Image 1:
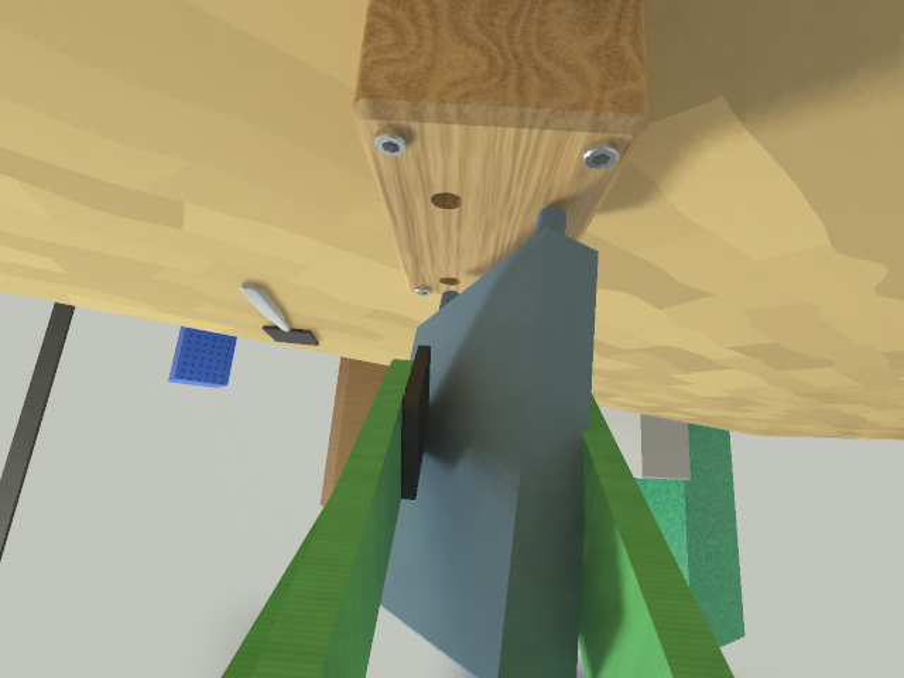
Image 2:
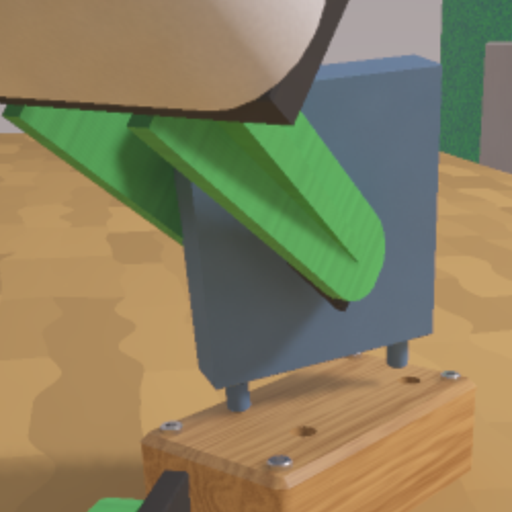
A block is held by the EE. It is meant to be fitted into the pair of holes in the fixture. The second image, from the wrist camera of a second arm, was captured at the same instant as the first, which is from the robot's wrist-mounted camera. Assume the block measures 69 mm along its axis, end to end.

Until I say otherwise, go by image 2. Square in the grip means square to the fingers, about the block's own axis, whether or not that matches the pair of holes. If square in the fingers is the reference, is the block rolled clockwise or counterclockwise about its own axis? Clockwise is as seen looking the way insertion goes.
Clockwise

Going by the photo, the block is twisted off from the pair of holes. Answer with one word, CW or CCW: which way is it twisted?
CW

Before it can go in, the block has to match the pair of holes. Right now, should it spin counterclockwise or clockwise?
counterclockwise

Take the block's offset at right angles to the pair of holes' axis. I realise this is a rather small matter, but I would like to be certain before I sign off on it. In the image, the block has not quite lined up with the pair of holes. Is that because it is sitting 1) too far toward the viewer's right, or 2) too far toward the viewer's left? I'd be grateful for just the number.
2

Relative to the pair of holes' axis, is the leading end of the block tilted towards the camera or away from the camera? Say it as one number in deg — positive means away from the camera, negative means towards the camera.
+10.3

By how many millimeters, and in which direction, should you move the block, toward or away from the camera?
4.8 mm toward the camera

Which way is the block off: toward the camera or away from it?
Away from the camera, 4.8 mm.

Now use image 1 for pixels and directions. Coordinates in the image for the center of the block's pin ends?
(493, 260)

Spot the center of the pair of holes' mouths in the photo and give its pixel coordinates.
(448, 249)

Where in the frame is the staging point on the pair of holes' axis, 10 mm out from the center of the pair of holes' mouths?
(444, 291)

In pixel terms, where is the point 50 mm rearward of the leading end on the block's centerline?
(455, 503)

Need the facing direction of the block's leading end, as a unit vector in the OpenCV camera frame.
[0.17, -0.90, 0.39]

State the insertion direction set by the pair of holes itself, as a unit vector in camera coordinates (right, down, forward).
[0.08, -0.97, 0.25]

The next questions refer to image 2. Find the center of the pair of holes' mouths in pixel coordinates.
(360, 404)

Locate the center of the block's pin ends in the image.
(321, 385)

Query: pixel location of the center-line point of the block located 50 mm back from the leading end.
(312, 171)

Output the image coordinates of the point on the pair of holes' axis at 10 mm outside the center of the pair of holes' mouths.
(360, 362)

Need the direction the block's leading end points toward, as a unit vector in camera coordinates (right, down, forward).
[-0.01, 0.83, 0.56]

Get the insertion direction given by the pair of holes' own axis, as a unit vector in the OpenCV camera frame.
[-0.02, 0.92, 0.40]

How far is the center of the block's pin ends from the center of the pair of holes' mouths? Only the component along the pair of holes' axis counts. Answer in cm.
0.28 cm

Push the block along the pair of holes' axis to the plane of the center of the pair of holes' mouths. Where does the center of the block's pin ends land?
(321, 396)

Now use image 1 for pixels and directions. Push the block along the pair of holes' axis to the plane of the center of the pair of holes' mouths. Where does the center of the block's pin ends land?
(494, 248)

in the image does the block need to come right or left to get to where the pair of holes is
left

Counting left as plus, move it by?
10.0 mm
